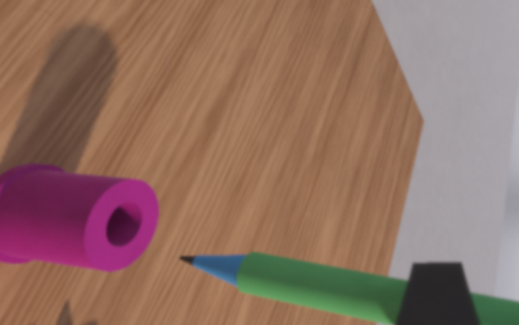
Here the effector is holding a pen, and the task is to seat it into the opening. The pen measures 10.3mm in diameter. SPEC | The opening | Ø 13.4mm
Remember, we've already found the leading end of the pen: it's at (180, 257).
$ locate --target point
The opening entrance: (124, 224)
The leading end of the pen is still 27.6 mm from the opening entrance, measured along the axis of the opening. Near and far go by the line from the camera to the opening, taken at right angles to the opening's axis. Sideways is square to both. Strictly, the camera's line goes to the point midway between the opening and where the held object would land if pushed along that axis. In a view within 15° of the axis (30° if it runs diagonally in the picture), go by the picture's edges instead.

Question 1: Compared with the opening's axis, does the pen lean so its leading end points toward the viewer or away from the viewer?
Away
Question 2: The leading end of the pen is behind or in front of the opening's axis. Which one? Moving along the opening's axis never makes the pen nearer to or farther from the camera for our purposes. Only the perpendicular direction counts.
In front
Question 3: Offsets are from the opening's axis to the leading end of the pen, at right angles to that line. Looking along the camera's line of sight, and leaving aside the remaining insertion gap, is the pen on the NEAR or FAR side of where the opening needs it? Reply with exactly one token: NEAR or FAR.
NEAR
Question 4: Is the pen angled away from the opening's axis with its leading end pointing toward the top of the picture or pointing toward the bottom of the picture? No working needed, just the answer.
Up
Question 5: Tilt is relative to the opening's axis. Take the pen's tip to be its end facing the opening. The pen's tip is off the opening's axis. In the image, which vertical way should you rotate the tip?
Down
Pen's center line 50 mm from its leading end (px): (336, 289)
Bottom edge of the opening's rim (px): (116, 247)
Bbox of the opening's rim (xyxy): [105, 201, 142, 247]
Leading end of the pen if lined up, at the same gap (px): (198, 233)
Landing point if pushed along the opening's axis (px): (103, 246)
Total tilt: 3 degrees
